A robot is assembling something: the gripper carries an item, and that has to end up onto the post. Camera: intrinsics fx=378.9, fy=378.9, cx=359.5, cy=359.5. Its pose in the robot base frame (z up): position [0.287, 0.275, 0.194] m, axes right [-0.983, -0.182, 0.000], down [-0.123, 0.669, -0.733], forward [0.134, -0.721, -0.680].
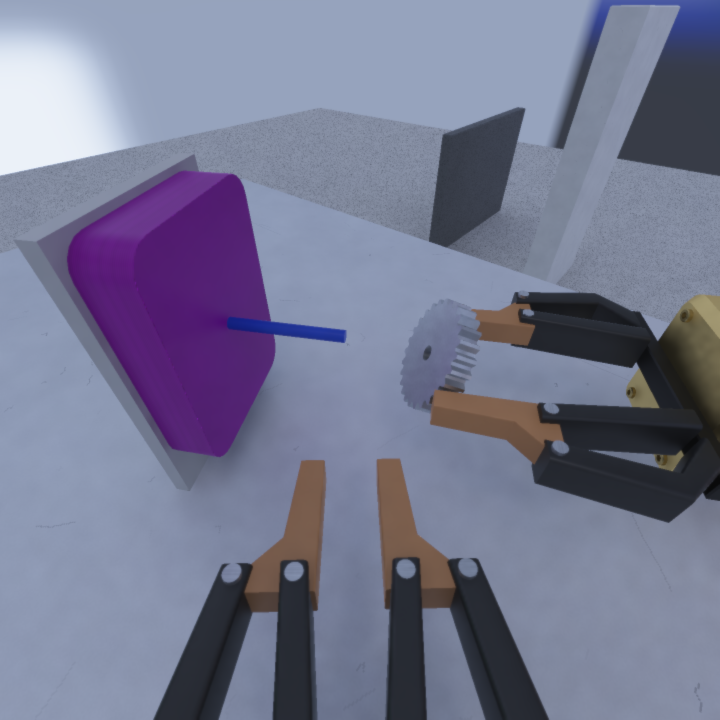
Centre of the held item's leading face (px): [427, 353]
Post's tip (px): [345, 336]
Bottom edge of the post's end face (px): [344, 343]
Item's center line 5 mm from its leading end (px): [437, 356]
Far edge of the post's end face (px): [346, 336]
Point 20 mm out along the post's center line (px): [393, 342]
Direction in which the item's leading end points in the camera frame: [-0.92, -0.28, -0.29]
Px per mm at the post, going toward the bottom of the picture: 2.5
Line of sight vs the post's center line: 80°
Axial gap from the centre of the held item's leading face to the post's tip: 33.6 mm
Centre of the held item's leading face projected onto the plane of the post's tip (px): [344, 343]
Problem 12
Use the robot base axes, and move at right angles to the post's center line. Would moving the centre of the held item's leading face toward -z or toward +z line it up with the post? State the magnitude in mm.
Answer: +z, 2.5 mm
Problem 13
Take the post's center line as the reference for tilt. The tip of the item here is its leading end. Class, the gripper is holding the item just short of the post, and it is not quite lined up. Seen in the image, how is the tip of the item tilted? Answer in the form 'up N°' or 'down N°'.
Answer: up 11°
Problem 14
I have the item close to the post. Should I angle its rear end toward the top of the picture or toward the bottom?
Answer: Top
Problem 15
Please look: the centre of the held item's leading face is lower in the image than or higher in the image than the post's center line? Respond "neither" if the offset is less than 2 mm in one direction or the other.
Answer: Lower
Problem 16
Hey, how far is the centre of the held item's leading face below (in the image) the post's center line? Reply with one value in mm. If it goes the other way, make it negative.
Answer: 2.7
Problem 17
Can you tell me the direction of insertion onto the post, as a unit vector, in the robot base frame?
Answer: [1.00, 0.00, 0.00]
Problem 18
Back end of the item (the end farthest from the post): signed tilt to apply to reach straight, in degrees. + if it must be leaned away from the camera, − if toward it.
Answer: -24°
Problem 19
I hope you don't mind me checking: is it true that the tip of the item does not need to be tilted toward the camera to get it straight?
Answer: Yes
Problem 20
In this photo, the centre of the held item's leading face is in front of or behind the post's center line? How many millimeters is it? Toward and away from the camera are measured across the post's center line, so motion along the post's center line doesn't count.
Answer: Hard to tell from this view: probably between 3.0 mm in front and 7.0 mm behind. I'd look again from closer, or from another side.
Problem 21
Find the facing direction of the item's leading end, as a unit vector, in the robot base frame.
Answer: [0.90, 0.18, 0.40]
